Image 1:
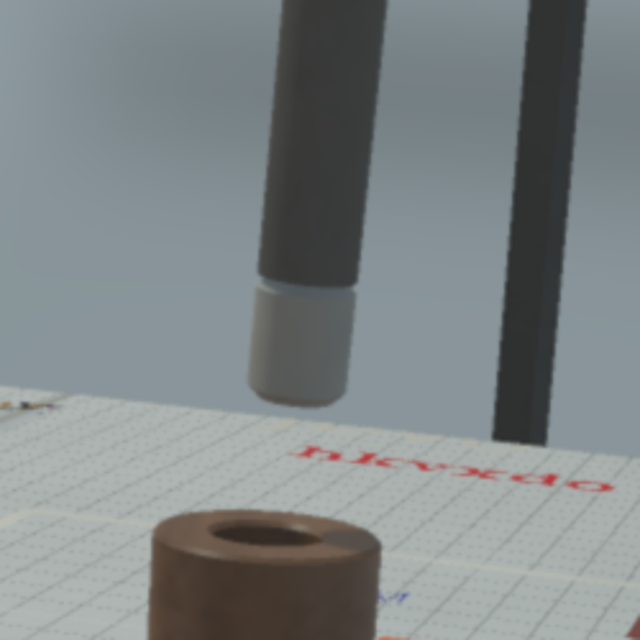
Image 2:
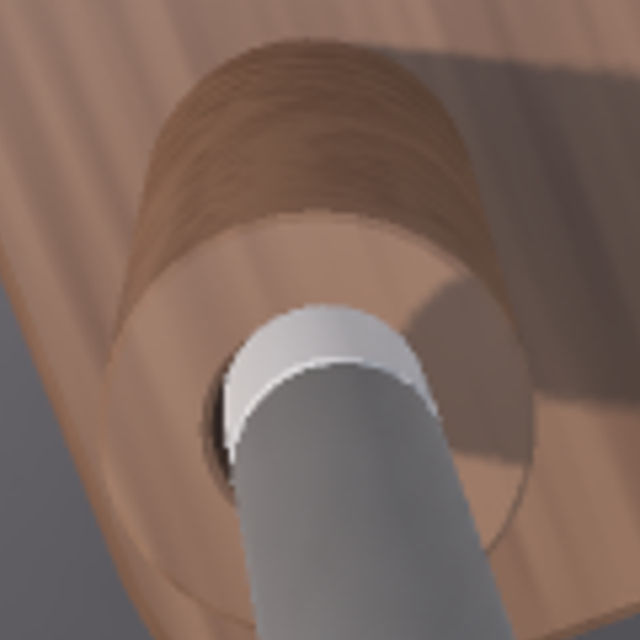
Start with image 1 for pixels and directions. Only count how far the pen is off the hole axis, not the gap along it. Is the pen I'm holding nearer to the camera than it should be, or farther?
It's farther than it should be.
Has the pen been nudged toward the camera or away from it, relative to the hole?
Away from it
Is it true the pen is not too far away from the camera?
No
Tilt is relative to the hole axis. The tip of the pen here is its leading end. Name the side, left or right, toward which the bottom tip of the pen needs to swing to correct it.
right
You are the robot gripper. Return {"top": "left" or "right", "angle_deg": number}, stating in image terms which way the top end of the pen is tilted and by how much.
{"top": "right", "angle_deg": 2}
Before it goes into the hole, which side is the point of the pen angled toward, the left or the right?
It's angled toward the left.
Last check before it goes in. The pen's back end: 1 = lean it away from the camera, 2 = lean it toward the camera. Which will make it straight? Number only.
1
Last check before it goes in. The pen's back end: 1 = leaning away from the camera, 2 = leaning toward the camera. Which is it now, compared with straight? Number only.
2
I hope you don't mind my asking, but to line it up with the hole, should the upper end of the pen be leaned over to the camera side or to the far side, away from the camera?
Far side
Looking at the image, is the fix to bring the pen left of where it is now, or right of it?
The fix is to bring it left.
